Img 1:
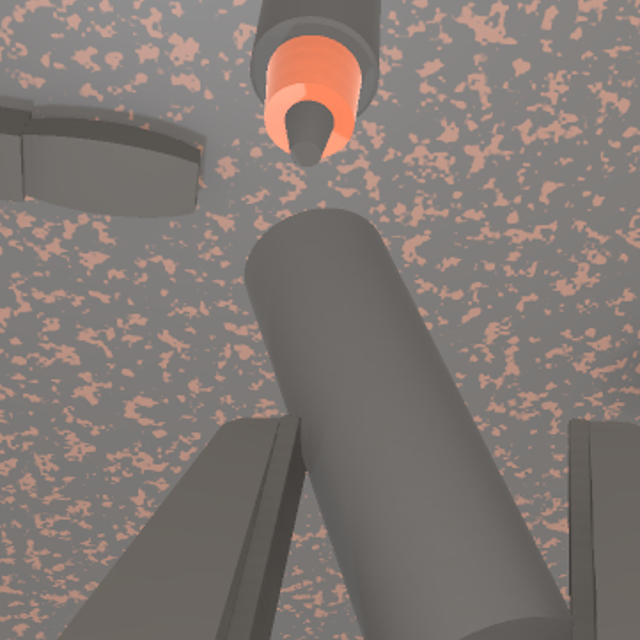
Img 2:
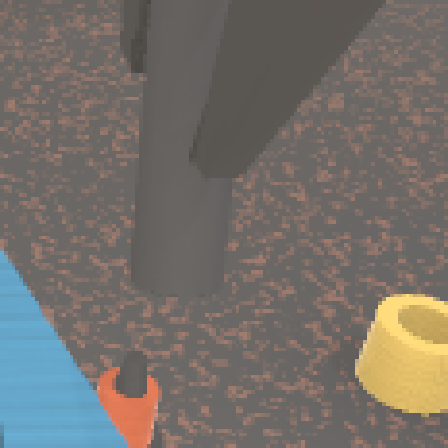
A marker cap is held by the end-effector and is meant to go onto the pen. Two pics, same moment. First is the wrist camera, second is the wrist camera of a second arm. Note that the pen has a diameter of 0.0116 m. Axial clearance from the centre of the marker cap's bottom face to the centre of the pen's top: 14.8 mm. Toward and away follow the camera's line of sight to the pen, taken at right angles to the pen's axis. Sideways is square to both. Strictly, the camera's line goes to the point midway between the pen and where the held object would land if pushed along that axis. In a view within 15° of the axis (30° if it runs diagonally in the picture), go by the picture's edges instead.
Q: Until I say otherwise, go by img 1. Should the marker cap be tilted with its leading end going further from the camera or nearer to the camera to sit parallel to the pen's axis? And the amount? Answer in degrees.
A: 4 degrees nearer

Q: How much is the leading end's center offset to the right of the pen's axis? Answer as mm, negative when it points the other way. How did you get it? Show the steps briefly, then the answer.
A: Leading end at [315, 266], pen at [305, 154]
Gap along the axis ≈ 14.8 mm
Pushed straight on, it lands at [322, 184]
Its miss has a component of 19.8 px to the right
Scale that way ≈ 8.88 px/mm
Offset = 19.8 / 8.88 = 2.2 mm
Answer: 2.2

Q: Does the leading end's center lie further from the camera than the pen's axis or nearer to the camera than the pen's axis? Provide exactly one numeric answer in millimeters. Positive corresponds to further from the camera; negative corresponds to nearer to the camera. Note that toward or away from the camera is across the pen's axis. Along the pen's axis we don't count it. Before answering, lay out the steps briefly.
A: Img 1: leading end at [315, 266], pen at [305, 154]
Img 2: leading end at [175, 282], pen at [137, 357]
Let g be the gap along the axis, d the offset away from img 1's camera, and s the offset to the right in img 1
s ≈ 2.2 mm
In img 1 it looks 11.5 mm out along the axis: 0.56 g + 0.83 d - 0.01 s = 11.5
In img 2 it looks 2.9 mm across the axis (right is positive): 0.94 d - 0.33 s = 2.9
Solving: g = 14.9 mm, d = 3.9 mm
Answer: 3.9

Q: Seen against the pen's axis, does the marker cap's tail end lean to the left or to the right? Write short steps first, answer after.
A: Leading end at [315, 266]
30 mm back along its center line: [401, 472]
If it were straight, that would be at [295, 492]
The difference has a component of 104.1 px to the right
At about 11.75 px/mm, that's 104.1 / 11.75 = 8.9 mm
Its tail end leans asin(8.9 / 30) = 17° that way, so its leading end points to the left
Answer: right
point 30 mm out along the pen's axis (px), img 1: [285, 337]
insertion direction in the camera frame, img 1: [-0.06, -0.65, 0.76]
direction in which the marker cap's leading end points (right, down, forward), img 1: [-0.36, -0.60, 0.71]
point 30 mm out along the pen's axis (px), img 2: [174, 213]
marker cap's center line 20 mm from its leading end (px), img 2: [185, 166]
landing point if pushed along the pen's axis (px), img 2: [157, 350]

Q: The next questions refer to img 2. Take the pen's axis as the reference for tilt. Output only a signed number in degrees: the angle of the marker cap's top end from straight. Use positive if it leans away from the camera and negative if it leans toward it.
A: 15

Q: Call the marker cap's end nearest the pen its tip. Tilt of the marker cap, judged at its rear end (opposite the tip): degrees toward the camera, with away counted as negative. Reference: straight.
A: -15°
